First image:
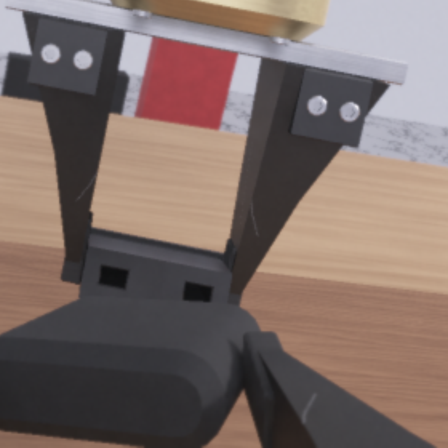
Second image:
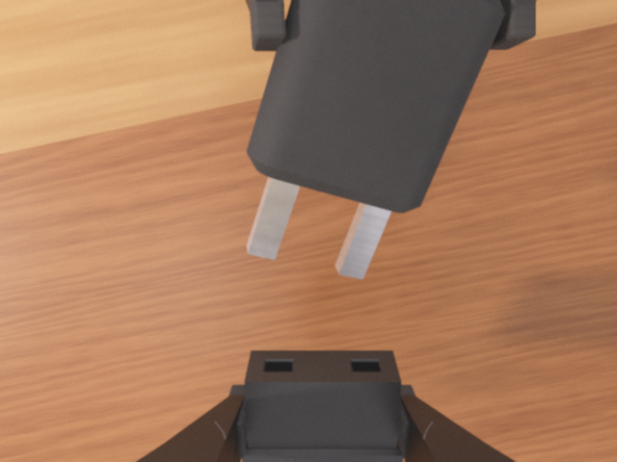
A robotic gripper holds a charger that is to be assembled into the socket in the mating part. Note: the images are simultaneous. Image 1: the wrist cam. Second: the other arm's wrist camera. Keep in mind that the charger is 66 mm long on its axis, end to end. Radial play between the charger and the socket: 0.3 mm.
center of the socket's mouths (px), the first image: (155, 285)
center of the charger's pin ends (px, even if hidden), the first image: (182, 316)
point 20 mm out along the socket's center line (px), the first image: (161, 305)
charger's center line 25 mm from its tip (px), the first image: (153, 339)
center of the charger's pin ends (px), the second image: (305, 264)
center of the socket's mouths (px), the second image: (322, 365)
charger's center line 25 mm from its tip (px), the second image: (342, 164)
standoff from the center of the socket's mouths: 27.7 mm
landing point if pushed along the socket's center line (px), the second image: (305, 365)
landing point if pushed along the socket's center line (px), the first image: (171, 288)
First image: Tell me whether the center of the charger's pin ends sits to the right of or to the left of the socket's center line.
right
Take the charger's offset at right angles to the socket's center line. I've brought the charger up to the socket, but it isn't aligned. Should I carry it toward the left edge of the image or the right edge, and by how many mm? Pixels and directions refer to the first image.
The left edge, 4.1 mm
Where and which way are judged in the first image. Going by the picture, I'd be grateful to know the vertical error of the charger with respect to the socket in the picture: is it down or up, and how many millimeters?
Down, 0.7 mm
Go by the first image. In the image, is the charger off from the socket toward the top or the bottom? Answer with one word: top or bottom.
bottom
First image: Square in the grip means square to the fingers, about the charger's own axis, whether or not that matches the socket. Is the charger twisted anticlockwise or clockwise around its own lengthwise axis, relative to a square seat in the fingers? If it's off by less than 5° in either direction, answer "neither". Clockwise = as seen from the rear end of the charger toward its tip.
neither
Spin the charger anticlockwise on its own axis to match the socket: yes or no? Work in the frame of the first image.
no
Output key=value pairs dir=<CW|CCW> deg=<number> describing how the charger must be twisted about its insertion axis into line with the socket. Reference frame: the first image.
dir=CW deg=12
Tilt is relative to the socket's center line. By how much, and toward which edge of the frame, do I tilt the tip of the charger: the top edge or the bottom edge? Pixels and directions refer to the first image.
4° toward the top edge
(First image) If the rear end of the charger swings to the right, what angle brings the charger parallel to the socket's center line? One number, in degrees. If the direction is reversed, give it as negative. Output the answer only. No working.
19
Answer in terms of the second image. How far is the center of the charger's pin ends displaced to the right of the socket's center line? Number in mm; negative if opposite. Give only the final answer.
-4.1
